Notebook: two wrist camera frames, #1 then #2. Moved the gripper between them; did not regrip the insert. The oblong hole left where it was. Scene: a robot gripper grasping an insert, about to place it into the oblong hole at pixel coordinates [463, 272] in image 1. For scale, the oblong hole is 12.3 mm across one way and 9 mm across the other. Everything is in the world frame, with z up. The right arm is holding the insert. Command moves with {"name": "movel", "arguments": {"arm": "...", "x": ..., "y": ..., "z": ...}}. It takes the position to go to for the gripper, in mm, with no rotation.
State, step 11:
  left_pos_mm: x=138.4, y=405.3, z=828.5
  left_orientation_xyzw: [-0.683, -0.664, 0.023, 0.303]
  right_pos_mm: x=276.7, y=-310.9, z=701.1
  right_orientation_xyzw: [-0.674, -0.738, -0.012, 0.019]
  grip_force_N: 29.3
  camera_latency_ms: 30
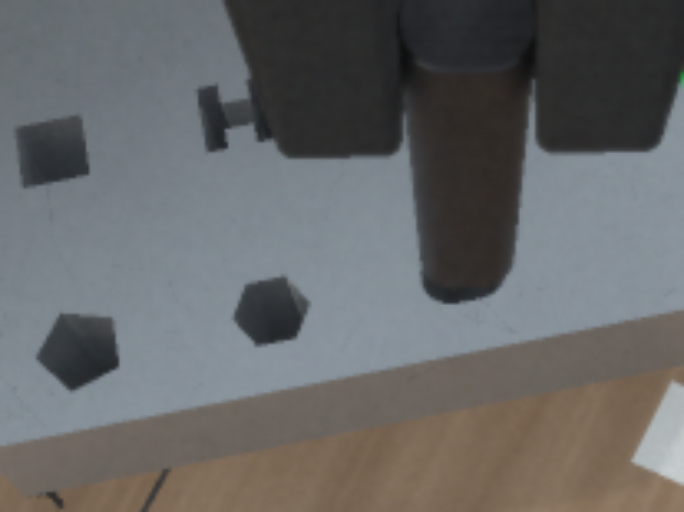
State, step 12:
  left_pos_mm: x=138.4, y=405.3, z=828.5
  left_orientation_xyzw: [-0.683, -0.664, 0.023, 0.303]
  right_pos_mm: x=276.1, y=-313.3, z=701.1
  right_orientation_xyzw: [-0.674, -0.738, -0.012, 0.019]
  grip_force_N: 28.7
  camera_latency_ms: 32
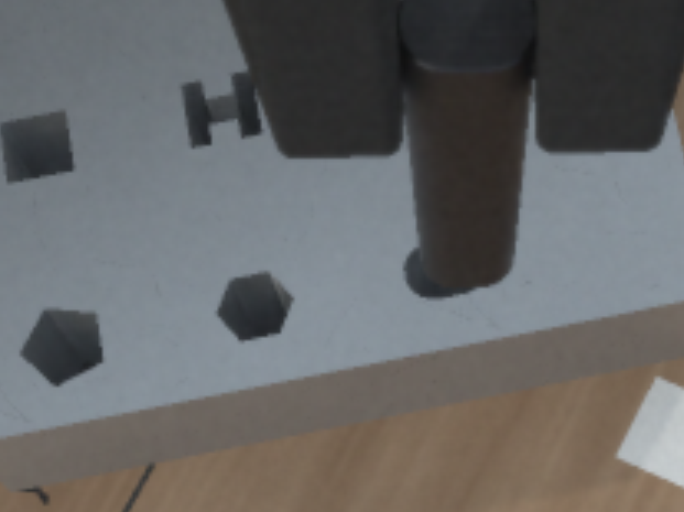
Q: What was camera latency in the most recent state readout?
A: 32 ms
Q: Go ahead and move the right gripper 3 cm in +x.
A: {"name": "movel", "arguments": {"arm": "right", "x": 306.1, "y": -313.3, "z": 701.1}}
